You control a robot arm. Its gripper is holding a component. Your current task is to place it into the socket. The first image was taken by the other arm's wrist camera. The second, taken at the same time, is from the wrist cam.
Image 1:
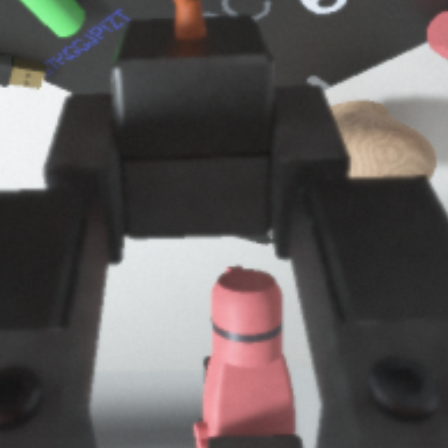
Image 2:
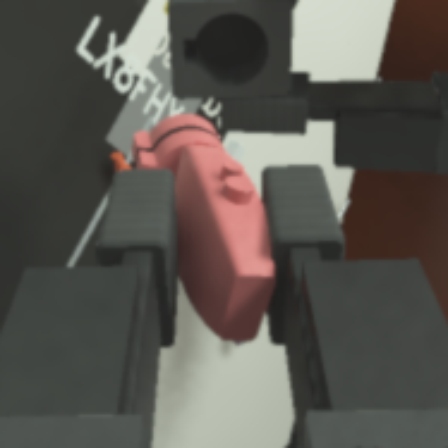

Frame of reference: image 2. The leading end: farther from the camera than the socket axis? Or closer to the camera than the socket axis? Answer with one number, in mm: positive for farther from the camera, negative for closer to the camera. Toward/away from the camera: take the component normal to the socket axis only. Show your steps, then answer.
Image 2: leading end at x=179, y=142, socket at x=230, y=50
Image 1: leading end at x=246, y=280, socket at x=196, y=196
Let g be the gap along the axis, d the offset away from image 2's camera, and s the offset to the right in image 2
s ≈ -11.6 mm
In image 2 it looks 17.9 mm out along the axis: 0.32 g + 0.94 d + 0.11 s = 17.9
In image 1 it looks 19.0 mm out along the axis: 0.88 g - 0.02 d + 0.48 s = 19.0
Solving: g = 28.2 mm, d = 10.8 mm
=> 10.8
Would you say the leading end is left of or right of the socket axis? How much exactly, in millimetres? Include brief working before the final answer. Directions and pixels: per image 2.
Leading end at x=179, y=142, socket at x=230, y=50
Gap along the axis ≈ 28.2 mm
Pushed straight in, it lands at x=183, y=93
Its miss has a component of 47.3 px left
Scale that way ≈ 4.07 px/mm
Offset = 47.3 / 4.07 = 11.6 mm
=> 11.6 mm left
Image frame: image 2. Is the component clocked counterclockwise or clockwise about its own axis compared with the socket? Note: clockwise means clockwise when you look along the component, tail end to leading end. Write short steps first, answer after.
Across its leading end, its midline runs from x=145, y=138 to x=212, y=146
Matched to the socket, that would run from x=144, y=147 to x=213, y=138
So it's rolled about 15° clockwise
=> Clockwise
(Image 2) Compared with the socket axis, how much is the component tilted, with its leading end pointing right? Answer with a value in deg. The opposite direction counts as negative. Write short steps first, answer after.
Leading end at x=179, y=142
50 mm back along its center line: x=236, y=283
If it were straight, that would be at x=167, y=290
The difference has a component of 69.0 px right
At about 6.64 px/mm, that's 69.0 / 6.64 = 10.4 mm
Its tail end leans asin(10.4 / 50) = 12° that way, so its leading end points left
=> -12
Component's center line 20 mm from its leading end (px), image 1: x=247, y=361
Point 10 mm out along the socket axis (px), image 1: x=198, y=241
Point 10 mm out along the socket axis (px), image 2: x=232, y=65
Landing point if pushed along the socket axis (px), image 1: x=246, y=167
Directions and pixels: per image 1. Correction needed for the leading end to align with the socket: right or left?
Left
